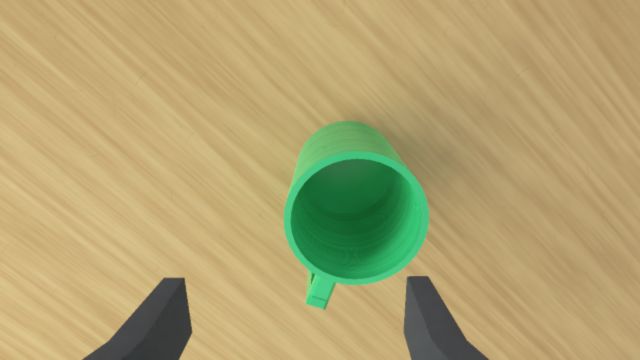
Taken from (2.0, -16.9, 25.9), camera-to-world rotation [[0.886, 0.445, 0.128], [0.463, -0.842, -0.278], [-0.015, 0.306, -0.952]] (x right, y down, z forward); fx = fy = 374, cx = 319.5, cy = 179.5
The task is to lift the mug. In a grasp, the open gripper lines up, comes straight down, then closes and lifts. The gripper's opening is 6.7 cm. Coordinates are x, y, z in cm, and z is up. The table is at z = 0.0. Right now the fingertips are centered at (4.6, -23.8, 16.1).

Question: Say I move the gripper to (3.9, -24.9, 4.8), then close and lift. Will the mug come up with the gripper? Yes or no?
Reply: Yes

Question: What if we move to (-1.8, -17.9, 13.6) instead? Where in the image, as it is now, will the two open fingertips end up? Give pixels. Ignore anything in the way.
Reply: (95, 31) and (311, 27)

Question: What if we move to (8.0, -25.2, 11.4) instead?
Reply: (283, 295) and (432, 294)

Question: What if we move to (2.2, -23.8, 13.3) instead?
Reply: (155, 233) and (334, 231)

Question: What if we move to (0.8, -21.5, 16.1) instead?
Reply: (94, 192) and (332, 189)
